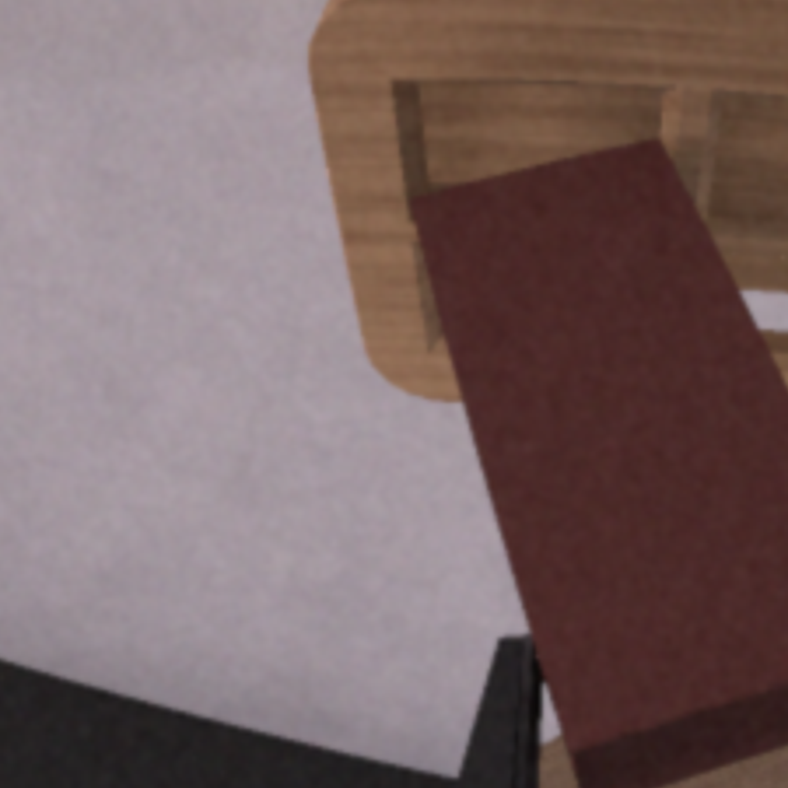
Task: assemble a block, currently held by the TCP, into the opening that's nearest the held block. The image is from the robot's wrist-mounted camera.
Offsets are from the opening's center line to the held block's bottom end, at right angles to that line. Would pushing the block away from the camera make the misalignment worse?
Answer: Yes
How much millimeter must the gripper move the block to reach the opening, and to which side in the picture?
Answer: 1.9 mm to the left
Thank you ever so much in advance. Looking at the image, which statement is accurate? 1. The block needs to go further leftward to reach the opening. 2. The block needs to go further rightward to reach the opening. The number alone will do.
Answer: 1
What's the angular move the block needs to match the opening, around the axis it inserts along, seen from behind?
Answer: 5 degrees clockwise
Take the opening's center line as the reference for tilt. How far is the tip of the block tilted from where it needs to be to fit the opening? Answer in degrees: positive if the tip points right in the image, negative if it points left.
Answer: -19°
